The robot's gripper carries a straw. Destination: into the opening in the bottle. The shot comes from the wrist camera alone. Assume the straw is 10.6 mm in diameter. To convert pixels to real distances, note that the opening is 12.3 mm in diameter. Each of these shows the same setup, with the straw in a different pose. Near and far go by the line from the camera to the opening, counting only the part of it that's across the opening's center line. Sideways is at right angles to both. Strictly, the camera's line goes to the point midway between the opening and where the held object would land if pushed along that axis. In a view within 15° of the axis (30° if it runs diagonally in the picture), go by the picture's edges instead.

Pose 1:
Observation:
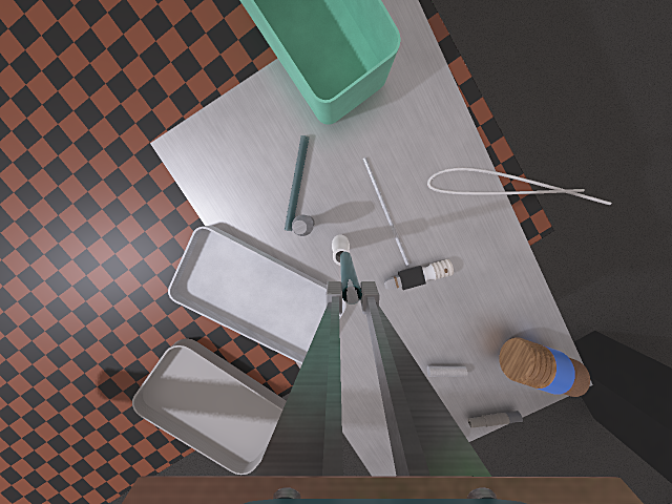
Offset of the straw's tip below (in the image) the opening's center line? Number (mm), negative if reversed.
-1.4

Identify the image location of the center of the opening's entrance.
(341, 256)

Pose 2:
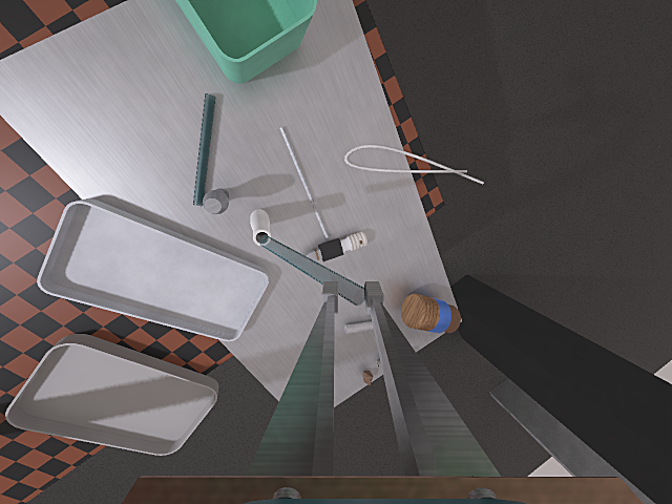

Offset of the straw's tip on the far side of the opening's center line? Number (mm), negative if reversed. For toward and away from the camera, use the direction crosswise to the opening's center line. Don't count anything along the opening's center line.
-5.2

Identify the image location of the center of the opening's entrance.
(262, 237)

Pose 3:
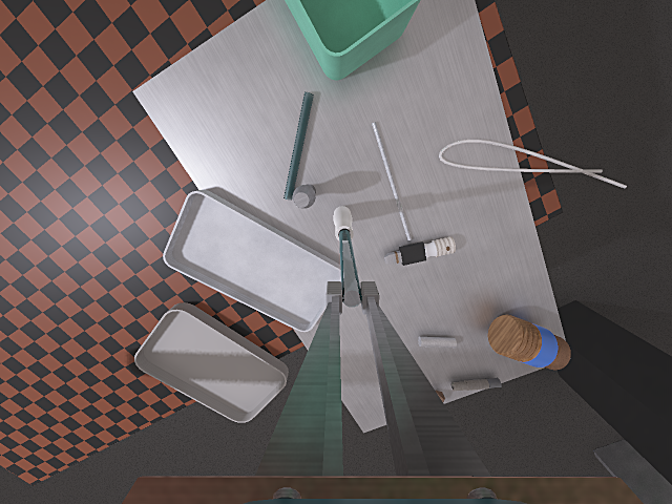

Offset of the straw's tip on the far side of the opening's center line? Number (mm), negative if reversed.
0.0

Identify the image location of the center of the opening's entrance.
(344, 234)

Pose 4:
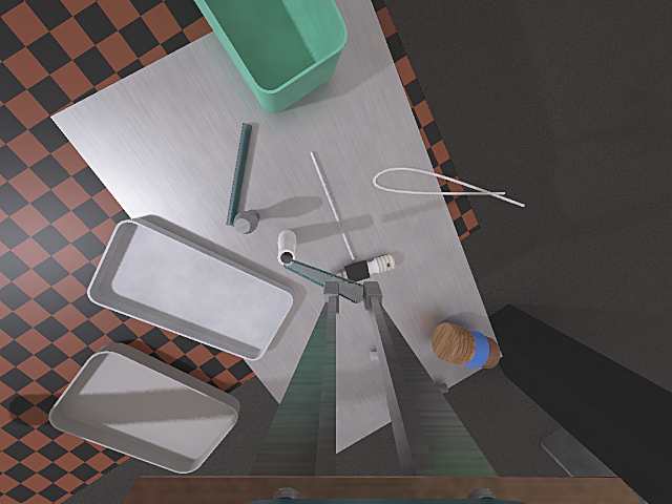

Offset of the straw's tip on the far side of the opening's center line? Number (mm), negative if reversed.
1.2

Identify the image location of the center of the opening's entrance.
(286, 257)

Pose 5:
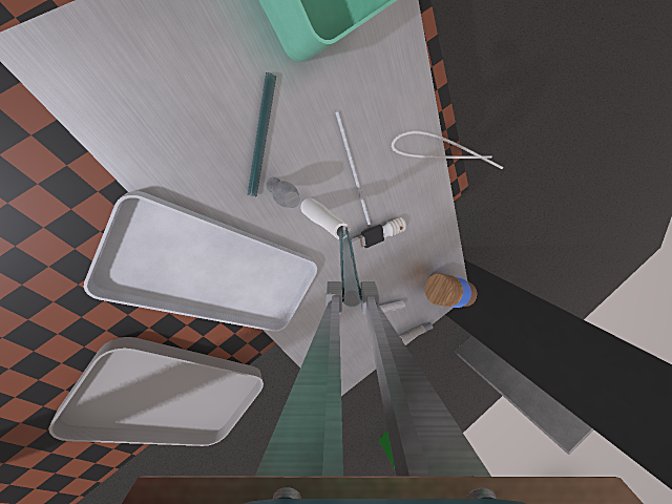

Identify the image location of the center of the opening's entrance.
(342, 231)
